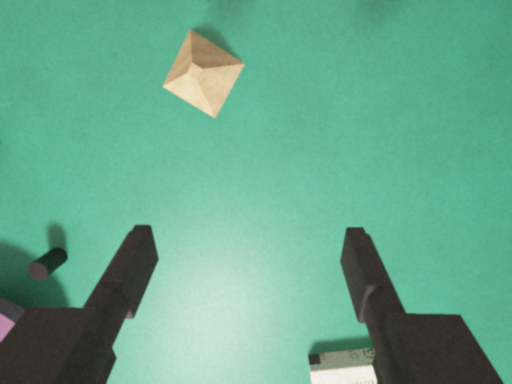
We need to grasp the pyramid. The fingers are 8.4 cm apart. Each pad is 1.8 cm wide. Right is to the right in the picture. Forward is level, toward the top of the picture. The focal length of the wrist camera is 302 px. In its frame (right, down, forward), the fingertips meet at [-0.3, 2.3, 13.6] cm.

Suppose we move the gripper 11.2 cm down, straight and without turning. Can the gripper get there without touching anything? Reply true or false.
true
